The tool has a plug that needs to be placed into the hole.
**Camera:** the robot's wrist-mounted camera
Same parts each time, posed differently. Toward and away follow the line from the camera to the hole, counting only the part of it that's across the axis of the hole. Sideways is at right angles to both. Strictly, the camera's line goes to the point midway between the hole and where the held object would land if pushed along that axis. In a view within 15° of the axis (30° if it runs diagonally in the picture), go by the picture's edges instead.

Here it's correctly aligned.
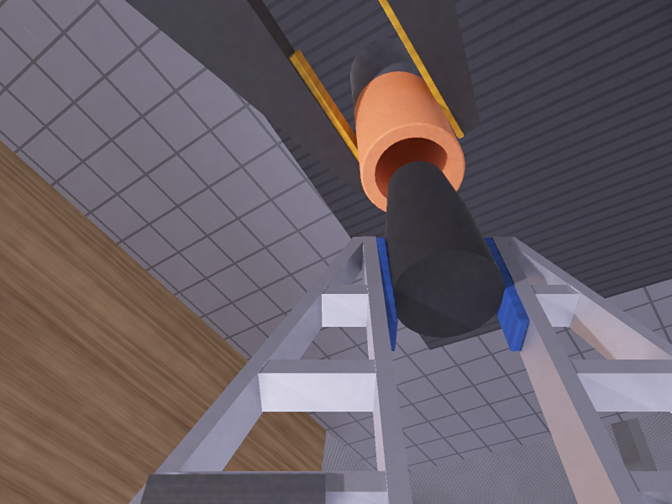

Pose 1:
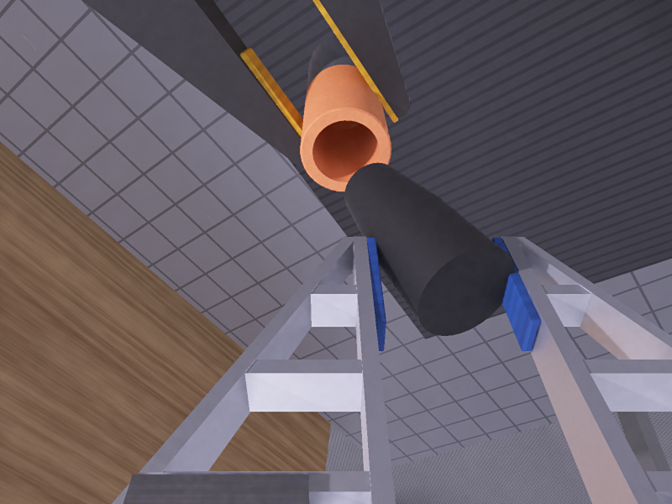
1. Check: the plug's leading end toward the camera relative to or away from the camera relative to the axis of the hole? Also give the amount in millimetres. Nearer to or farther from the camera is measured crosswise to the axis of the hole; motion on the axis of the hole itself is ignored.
toward, 2.8 mm
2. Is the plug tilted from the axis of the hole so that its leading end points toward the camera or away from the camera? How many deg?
toward, 3.4°
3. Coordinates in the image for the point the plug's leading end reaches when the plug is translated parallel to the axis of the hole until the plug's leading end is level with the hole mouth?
[364, 139]

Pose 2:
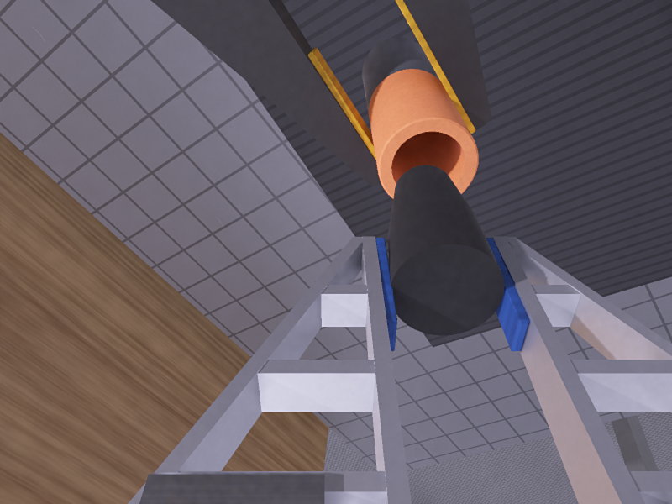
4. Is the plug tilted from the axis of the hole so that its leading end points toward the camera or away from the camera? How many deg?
away, 3.7°
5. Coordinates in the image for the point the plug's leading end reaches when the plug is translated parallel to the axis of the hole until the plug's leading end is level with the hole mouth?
[416, 167]

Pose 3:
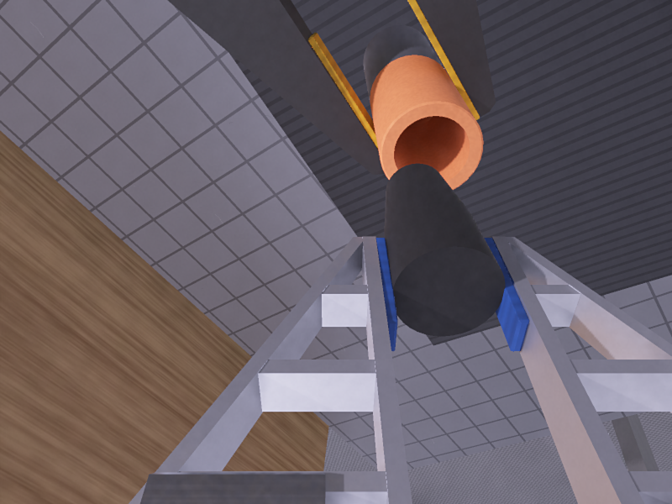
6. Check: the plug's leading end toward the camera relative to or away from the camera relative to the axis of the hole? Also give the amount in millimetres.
away, 1.8 mm
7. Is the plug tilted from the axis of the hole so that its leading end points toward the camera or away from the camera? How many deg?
away, 1.4°
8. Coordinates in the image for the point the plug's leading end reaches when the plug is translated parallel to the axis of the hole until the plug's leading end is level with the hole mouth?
[408, 168]

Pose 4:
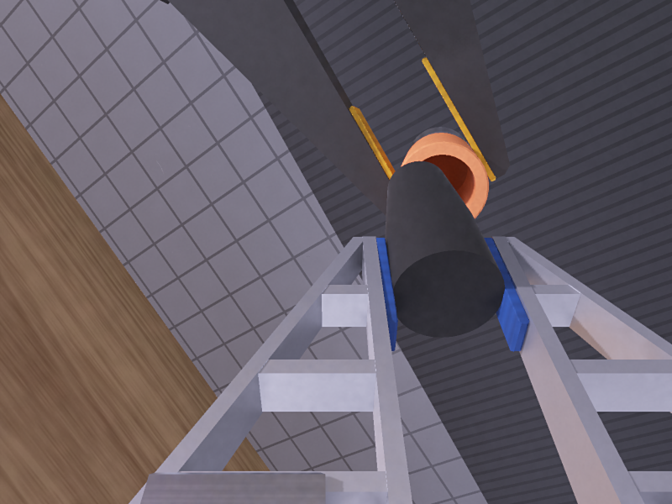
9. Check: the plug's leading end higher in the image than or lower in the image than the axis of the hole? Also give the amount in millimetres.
higher, 3.4 mm
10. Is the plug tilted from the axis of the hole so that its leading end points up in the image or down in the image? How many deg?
up, 18.9°
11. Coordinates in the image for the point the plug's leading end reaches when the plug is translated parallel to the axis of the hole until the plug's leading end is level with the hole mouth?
[419, 173]

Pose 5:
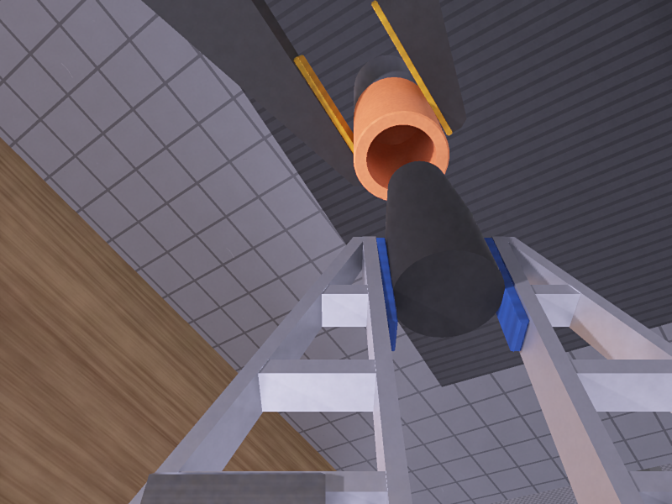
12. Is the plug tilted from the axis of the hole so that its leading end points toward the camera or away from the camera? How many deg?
toward, 5.5°
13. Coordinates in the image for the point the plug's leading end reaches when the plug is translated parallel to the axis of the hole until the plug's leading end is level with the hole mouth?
[409, 157]
